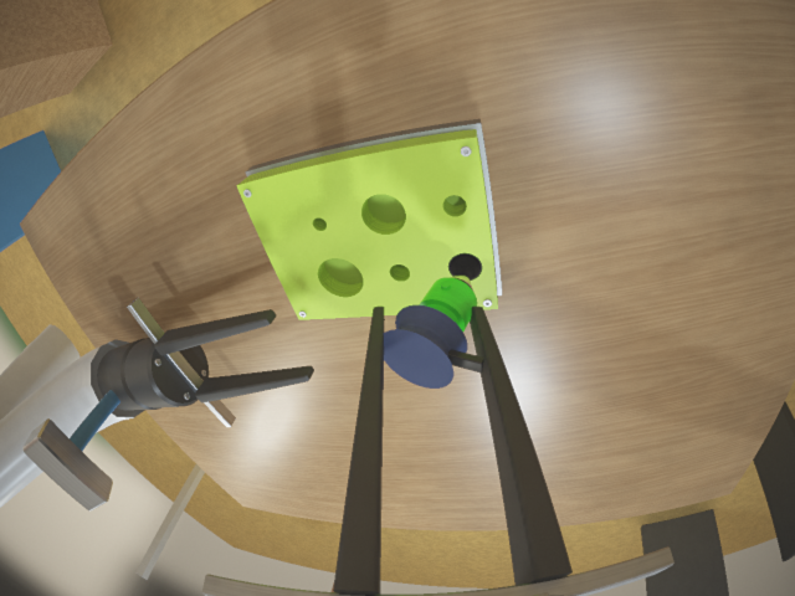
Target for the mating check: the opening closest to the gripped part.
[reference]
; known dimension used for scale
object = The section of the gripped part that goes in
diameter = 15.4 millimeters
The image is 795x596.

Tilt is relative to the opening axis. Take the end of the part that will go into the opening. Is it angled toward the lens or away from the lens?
Toward the lens

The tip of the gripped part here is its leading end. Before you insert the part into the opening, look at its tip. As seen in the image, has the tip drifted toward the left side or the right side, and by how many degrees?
The right side, 18 degrees

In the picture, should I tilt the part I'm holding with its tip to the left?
Yes

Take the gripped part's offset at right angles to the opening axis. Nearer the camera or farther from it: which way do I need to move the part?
Farther from it.

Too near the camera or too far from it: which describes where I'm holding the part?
Too near the camera.
